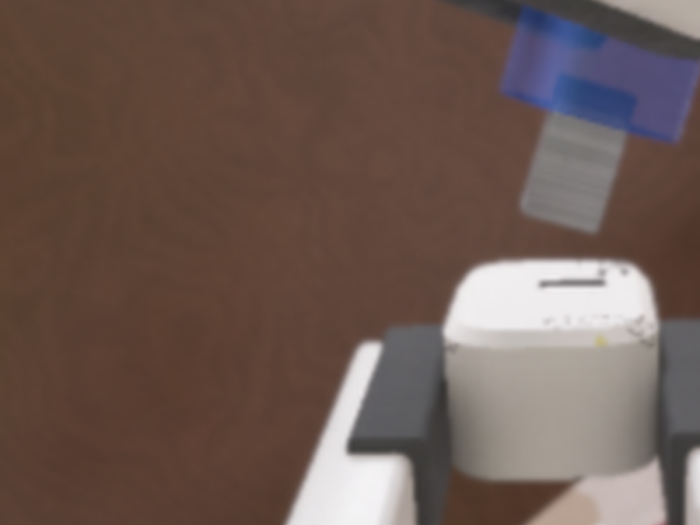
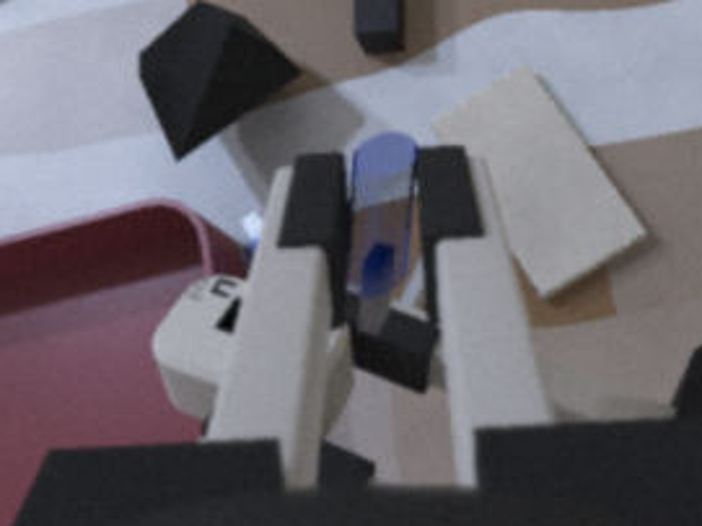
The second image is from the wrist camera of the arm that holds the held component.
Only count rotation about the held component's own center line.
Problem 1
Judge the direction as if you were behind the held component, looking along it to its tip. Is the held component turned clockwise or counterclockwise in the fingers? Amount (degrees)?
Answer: clockwise, 17 degrees
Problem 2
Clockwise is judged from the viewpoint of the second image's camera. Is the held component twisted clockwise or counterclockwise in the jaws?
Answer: clockwise
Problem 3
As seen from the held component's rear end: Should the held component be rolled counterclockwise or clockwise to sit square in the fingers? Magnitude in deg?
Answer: counterclockwise, 17 degrees
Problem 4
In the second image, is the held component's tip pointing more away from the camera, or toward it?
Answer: away
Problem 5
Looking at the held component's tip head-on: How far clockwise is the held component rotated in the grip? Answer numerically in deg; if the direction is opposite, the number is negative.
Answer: -17
